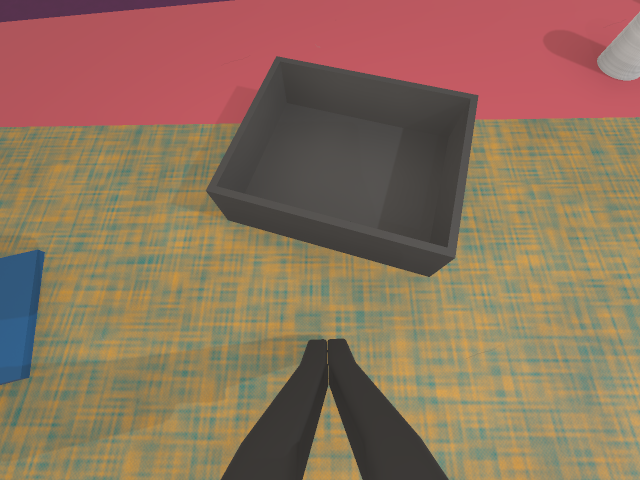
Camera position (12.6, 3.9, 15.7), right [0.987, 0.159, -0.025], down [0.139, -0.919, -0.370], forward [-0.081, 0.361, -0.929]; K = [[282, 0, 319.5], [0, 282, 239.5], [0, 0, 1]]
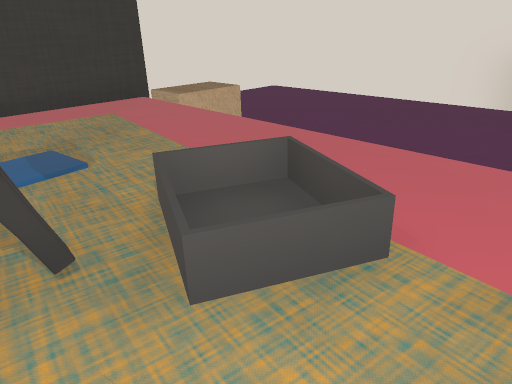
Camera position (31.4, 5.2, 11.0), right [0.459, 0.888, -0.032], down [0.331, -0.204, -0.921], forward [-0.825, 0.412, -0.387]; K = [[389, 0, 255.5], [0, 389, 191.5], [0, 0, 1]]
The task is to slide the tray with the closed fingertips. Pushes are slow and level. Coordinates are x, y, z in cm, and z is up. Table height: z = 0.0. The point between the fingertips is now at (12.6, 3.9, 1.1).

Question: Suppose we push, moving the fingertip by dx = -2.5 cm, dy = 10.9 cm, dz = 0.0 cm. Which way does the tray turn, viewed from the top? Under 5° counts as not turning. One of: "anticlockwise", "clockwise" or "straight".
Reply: clockwise

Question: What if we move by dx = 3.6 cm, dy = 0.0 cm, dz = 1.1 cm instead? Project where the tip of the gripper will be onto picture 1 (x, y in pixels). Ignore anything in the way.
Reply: (408, 364)

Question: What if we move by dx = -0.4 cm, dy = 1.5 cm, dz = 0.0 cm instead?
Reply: (323, 317)

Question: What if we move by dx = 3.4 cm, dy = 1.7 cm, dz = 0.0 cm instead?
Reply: (400, 325)

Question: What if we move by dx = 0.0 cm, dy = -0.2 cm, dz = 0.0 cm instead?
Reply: (326, 354)

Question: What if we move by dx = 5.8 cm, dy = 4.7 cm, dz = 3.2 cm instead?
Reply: (480, 255)
